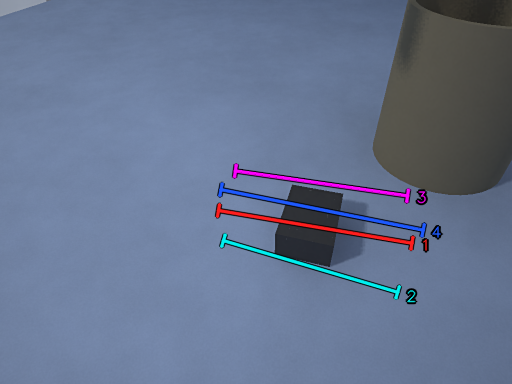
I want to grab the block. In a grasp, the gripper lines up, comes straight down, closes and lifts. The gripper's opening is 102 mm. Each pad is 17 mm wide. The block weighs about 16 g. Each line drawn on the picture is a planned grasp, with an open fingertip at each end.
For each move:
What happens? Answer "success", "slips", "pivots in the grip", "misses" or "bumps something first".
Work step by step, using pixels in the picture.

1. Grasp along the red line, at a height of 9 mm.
Open fingertips: (218, 210) and (411, 243)
Way in: clear.
The fingers overlap it by 8 mm from their tips.
Width at the pads: 28 mm
Once gripped, the pads press on it head-on.
Weight: about 16 g
Center of mass: (309, 223), 2 mm horizontally from the middle of where it's gripped
The pads can hold that.
Answer: success
